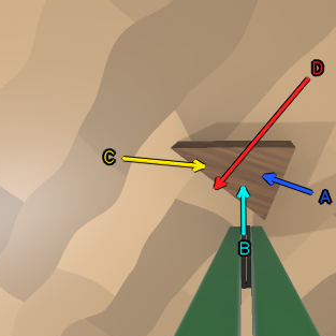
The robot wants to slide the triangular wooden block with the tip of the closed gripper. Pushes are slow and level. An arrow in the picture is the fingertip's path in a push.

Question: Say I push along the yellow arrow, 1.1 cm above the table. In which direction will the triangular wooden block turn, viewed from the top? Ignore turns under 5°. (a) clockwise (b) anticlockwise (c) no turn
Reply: a
